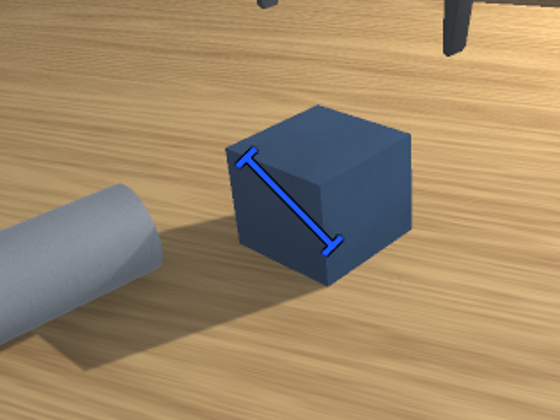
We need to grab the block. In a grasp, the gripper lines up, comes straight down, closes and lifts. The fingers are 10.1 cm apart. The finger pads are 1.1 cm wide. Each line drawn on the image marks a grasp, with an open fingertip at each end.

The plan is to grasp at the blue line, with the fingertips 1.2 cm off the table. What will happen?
A finger hits the block on the way in.
